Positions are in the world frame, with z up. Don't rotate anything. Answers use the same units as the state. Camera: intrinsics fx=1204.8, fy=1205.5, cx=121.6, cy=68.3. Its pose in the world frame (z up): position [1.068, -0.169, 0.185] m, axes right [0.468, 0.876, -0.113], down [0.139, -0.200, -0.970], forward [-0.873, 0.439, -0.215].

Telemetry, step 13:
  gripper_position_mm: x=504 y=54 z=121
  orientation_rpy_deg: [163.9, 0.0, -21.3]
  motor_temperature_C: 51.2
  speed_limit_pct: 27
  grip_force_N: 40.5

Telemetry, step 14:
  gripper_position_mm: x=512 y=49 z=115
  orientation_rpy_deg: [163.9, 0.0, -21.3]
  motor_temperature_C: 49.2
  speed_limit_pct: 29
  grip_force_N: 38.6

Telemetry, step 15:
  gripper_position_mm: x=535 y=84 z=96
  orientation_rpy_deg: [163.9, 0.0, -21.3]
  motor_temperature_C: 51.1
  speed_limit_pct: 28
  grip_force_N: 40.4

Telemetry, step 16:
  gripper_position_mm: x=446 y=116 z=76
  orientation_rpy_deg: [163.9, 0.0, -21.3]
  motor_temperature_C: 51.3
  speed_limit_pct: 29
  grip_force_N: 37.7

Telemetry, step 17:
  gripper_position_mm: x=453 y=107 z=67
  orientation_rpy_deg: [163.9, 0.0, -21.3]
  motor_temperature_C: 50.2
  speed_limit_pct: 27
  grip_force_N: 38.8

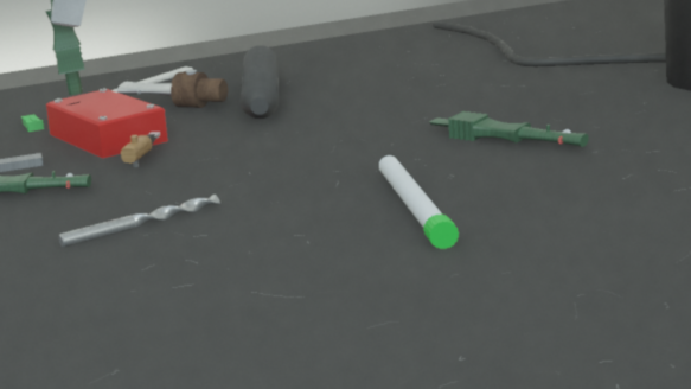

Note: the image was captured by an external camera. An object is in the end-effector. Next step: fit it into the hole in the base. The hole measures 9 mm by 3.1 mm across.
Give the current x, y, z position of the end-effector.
x=453 y=107 z=67
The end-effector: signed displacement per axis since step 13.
x=-51 y=53 z=-54
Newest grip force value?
38.8 N
